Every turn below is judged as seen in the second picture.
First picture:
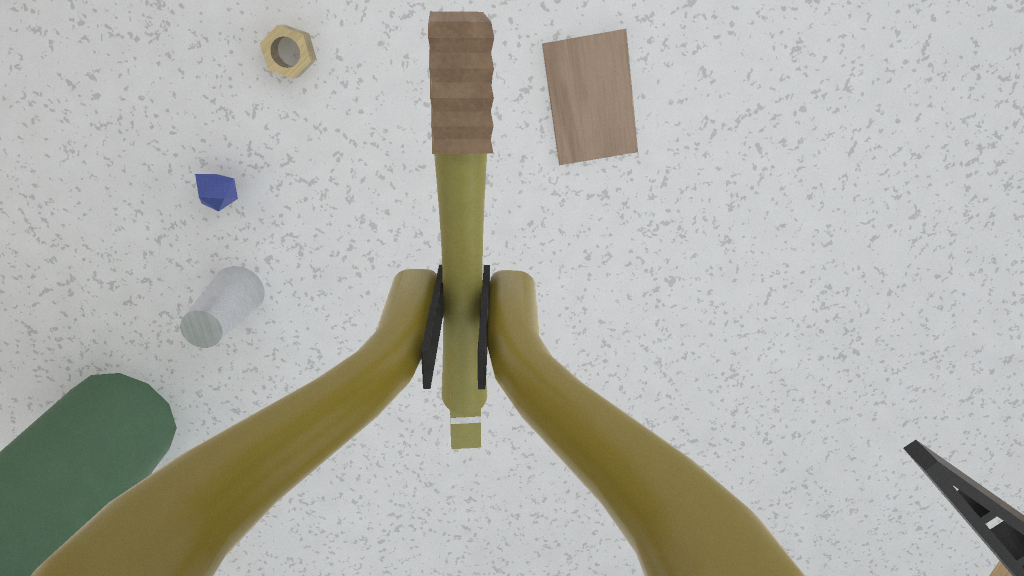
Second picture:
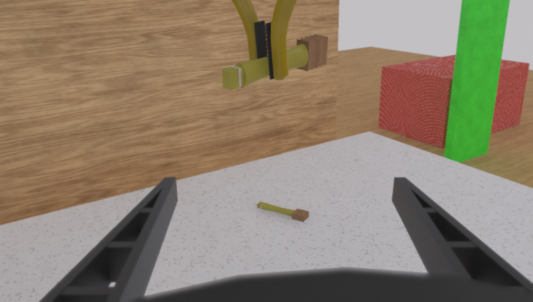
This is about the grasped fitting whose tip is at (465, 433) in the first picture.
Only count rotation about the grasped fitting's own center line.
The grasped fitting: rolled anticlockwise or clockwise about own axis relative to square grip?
clockwise
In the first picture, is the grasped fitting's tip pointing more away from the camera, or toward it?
away
